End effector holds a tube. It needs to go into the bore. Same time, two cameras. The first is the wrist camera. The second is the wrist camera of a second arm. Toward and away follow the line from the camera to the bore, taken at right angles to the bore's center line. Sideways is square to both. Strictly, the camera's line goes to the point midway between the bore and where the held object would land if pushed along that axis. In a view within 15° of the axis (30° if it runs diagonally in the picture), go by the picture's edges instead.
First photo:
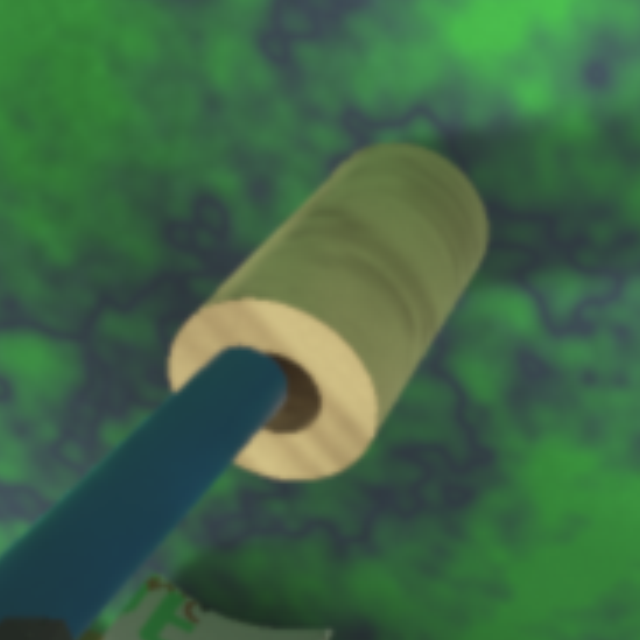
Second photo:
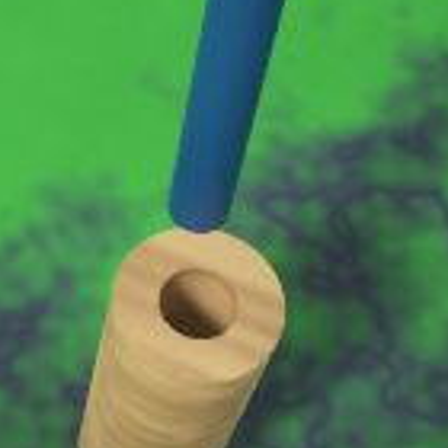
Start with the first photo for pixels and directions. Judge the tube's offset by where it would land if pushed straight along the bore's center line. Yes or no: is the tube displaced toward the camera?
Yes
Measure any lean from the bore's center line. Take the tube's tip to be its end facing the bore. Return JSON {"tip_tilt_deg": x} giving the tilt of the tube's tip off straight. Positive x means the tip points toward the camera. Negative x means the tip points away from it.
{"tip_tilt_deg": -4}
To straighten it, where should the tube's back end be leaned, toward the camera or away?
It should be leaned away from the camera.
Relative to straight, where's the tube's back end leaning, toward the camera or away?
It's leaning toward the camera.
